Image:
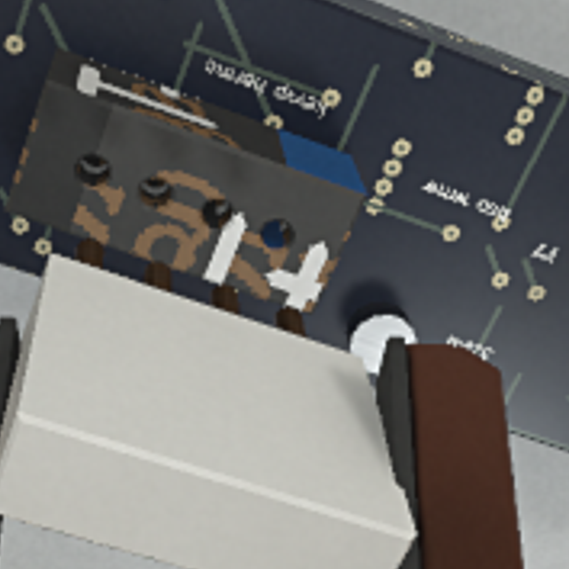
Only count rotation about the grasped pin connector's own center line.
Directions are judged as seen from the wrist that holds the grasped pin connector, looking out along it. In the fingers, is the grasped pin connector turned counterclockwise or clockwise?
Clockwise
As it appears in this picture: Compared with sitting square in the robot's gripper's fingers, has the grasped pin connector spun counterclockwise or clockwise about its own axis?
Clockwise
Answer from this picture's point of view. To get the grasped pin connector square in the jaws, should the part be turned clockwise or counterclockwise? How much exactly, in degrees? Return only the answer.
Counterclockwise, 18 deg
